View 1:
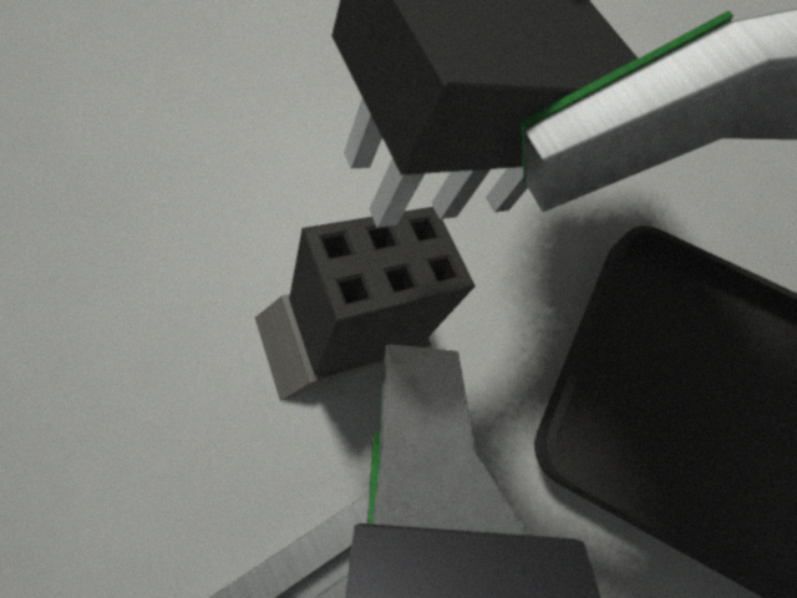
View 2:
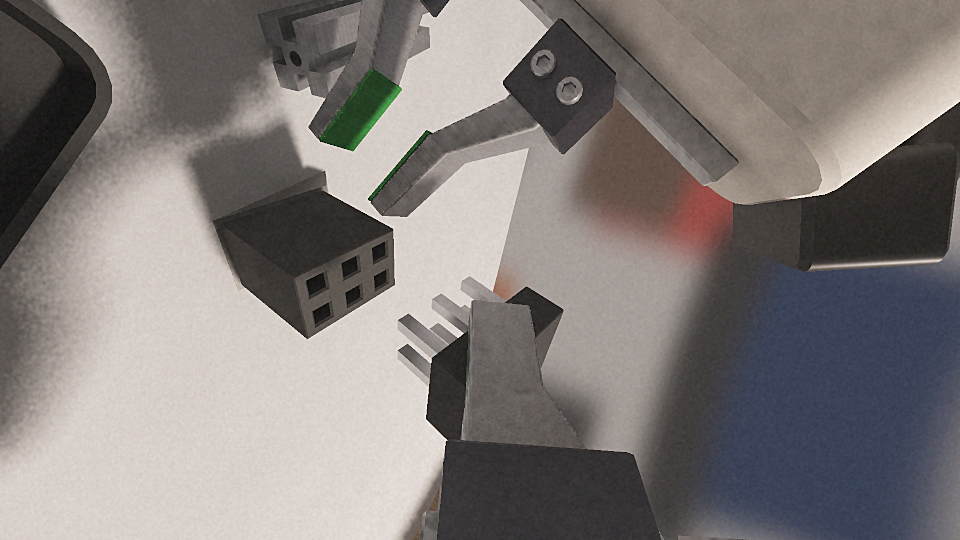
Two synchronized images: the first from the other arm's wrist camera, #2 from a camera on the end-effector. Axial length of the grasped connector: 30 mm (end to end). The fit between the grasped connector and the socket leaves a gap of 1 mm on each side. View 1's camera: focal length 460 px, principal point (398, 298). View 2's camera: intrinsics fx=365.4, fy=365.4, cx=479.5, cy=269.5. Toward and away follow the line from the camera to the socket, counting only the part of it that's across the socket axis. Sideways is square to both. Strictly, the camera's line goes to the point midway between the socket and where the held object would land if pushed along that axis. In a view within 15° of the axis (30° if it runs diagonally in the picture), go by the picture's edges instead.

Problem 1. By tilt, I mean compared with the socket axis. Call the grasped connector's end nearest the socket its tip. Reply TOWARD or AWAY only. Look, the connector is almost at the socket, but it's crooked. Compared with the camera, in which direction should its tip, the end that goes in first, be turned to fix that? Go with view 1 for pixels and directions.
AWAY
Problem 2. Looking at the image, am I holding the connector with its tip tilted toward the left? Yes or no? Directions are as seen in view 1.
Yes
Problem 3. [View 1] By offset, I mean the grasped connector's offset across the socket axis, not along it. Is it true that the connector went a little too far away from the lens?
No
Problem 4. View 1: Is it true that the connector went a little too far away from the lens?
No
